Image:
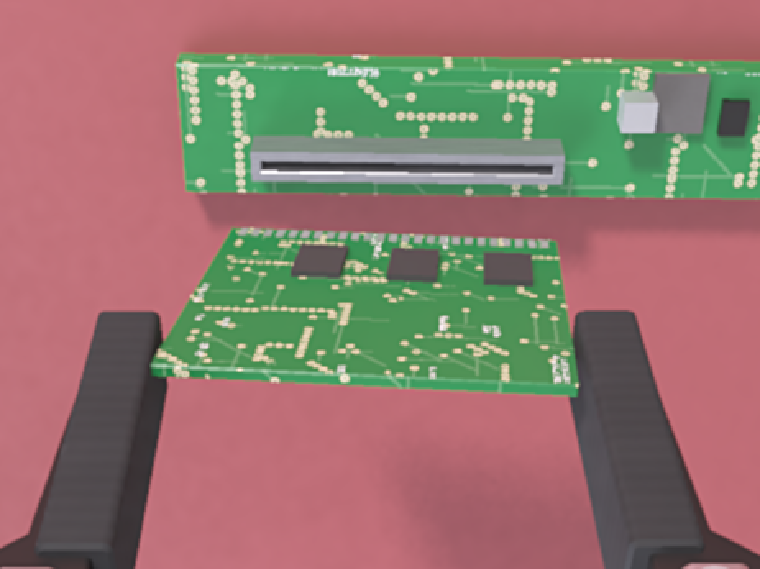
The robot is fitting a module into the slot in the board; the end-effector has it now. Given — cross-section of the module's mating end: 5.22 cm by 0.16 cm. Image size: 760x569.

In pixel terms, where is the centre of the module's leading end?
x=393, y=238
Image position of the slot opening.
x=407, y=168
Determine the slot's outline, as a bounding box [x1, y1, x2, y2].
[262, 161, 552, 175]
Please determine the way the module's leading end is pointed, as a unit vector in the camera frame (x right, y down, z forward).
[0.07, -0.39, 0.92]
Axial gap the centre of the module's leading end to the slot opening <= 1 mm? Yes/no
No
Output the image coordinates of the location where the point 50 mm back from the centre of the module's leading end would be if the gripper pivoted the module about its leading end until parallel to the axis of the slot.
x=394, y=425
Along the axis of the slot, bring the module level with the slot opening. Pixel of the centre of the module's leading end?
x=392, y=160
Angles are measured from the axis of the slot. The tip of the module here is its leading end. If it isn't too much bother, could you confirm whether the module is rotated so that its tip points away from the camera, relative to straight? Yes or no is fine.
Yes
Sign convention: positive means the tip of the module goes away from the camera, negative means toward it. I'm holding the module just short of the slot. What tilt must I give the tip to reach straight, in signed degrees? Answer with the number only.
-11
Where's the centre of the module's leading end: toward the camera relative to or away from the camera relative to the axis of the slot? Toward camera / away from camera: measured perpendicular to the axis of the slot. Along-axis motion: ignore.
Toward
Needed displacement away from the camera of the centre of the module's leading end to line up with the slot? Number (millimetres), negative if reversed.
2
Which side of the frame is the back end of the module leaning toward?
Left
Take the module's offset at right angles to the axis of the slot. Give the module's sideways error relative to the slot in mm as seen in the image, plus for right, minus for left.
-3 mm
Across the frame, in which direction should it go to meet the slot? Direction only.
right
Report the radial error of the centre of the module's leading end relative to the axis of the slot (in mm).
3 mm
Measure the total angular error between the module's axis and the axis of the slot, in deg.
12°
